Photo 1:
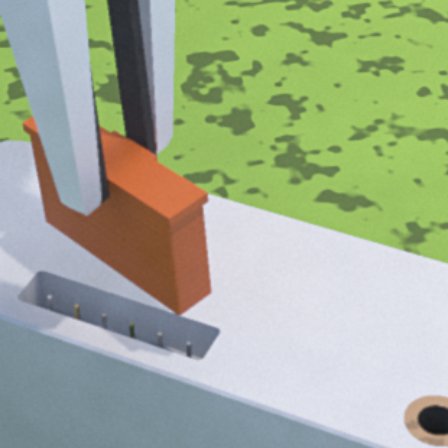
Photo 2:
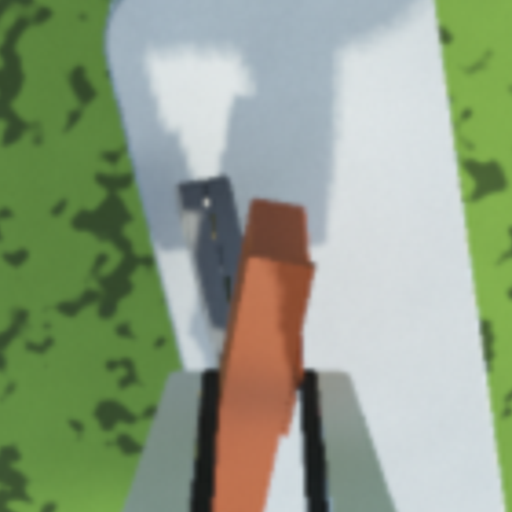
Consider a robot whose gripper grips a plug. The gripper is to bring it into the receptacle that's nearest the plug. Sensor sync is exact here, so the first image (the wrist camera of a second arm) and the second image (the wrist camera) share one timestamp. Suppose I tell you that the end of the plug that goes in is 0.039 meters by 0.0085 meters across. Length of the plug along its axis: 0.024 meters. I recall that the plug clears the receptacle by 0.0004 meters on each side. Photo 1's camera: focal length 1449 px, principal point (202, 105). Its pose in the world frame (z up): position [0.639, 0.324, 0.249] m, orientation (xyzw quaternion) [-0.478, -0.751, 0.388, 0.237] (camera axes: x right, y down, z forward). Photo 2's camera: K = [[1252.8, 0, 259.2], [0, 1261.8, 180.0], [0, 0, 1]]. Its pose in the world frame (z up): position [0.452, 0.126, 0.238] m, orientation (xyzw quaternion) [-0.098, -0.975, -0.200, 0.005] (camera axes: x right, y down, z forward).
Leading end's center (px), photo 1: (125, 255)
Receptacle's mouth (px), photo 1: (117, 313)
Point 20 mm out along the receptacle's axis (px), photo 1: (112, 234)
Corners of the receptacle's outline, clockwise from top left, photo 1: (39, 269), (222, 329), (201, 361), (15, 298)
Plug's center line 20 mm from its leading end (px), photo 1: (113, 173)
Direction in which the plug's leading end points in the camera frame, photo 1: [0.08, 0.80, 0.60]
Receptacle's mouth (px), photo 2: (225, 289)
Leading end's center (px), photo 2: (256, 316)
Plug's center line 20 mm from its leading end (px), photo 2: (255, 381)
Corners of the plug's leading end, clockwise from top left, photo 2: (251, 196), (306, 205), (261, 429), (208, 420)
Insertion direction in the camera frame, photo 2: [-0.05, -0.39, 0.92]
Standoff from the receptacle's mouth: 10.9 mm
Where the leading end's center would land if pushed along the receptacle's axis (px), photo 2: (253, 283)
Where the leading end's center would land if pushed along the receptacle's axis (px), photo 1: (128, 298)
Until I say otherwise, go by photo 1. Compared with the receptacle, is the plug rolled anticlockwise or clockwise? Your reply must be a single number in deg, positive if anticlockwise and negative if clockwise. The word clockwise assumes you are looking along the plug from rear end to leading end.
-21
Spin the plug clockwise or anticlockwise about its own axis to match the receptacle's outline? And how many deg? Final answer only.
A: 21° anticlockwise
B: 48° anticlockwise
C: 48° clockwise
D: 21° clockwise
A
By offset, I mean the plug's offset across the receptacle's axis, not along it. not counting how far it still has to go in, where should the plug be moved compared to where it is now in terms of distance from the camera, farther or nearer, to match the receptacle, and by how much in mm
nearer, 4.0 mm
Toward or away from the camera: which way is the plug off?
Away from the camera
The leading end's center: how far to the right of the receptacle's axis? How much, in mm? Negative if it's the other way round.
+2.3
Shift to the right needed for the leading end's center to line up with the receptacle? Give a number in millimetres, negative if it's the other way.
-2.3
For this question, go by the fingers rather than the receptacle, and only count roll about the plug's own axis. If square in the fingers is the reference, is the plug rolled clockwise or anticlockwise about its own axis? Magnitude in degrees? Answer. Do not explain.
Clockwise, 10°
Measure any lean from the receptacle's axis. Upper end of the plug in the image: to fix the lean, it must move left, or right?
right
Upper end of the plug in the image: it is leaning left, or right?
left
